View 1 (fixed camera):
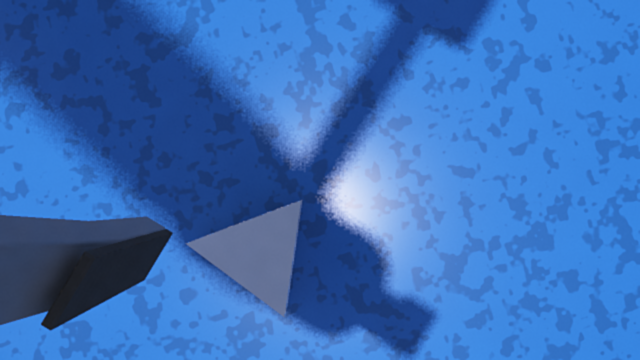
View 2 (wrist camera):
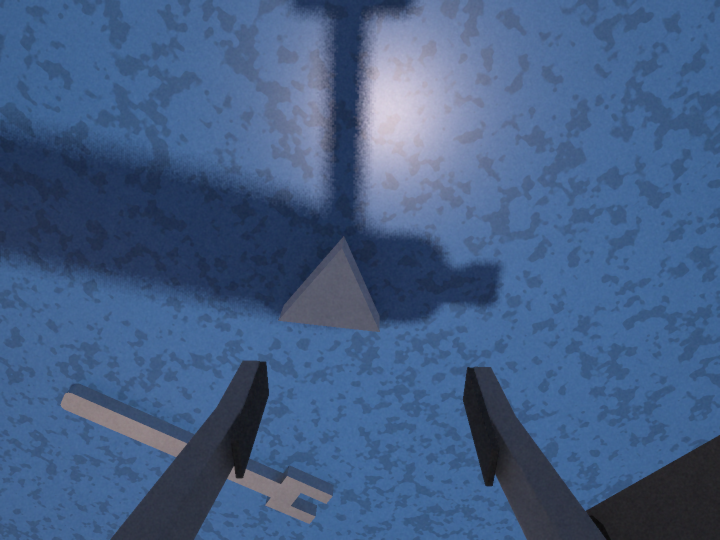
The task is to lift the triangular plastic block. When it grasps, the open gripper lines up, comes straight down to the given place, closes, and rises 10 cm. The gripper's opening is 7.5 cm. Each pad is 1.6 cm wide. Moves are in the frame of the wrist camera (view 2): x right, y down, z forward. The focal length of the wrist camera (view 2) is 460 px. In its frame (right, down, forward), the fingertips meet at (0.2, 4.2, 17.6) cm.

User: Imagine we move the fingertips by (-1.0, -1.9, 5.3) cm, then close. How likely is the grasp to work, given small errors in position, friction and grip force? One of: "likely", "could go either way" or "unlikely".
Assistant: unlikely

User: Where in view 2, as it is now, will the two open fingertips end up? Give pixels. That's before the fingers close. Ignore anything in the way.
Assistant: (268, 313) and (419, 317)

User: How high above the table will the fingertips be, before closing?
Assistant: 1.9 cm

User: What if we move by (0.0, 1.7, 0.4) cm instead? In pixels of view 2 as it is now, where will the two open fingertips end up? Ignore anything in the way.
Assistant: (269, 420) and (462, 425)

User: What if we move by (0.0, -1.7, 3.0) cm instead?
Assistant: (281, 323) and (449, 327)

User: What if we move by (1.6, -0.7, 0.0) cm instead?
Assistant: (309, 358) and (505, 363)

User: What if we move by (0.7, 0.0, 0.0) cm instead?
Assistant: (286, 378) and (483, 383)

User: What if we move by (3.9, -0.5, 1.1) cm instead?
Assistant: (369, 357) and (555, 362)

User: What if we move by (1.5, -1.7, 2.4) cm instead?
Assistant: (313, 325) and (486, 330)

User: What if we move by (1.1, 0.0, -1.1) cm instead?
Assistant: (291, 384) and (501, 390)

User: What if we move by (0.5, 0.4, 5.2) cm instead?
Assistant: (299, 361) and (450, 365)
